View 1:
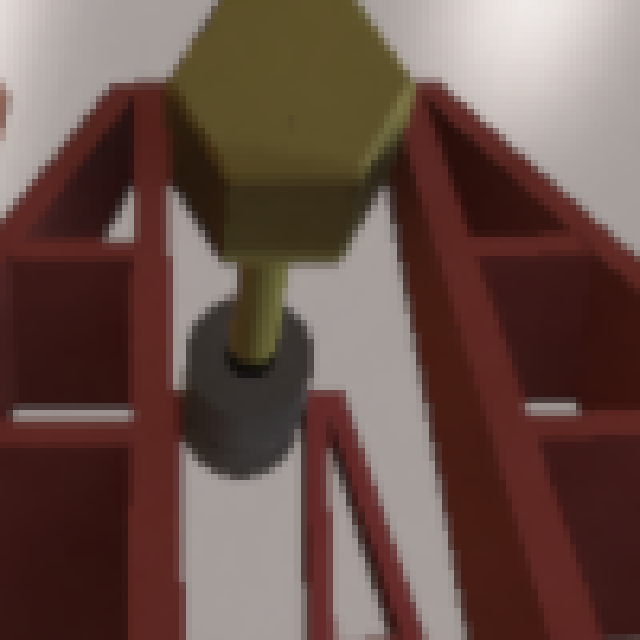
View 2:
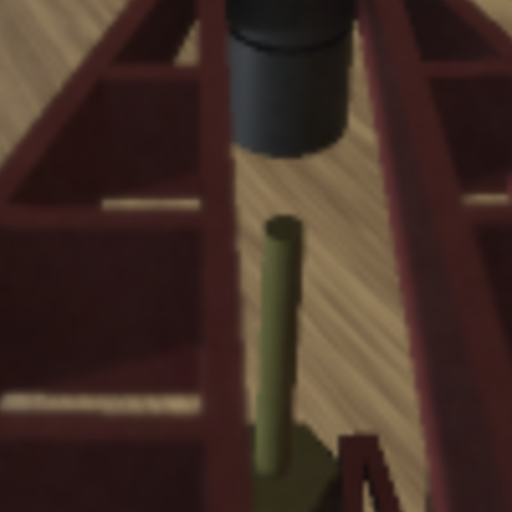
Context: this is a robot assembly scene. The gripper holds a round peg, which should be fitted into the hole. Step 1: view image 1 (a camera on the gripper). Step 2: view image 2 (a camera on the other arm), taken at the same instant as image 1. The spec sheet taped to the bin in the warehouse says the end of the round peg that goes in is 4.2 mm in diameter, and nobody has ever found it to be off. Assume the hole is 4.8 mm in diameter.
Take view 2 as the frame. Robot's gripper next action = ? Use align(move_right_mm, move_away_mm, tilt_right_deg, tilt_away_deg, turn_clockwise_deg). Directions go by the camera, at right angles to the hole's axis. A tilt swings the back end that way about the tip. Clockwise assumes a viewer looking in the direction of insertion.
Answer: align(-0.6, 2.7, 0, 0, 0)
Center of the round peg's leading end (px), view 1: (252, 341)
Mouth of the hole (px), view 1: (250, 355)
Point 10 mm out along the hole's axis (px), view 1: (255, 321)
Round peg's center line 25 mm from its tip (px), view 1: (267, 241)
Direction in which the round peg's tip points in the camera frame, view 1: [-0.02, 0.55, 0.83]
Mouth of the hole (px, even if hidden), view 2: (283, 117)
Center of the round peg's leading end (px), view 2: (284, 227)
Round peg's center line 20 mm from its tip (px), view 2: (277, 360)
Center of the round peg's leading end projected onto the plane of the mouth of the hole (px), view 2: (289, 135)
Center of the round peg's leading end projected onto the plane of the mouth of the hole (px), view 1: (246, 382)
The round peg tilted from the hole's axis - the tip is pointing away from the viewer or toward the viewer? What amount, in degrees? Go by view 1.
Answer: 0°
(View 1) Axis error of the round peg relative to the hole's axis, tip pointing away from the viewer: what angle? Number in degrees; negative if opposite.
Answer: 0
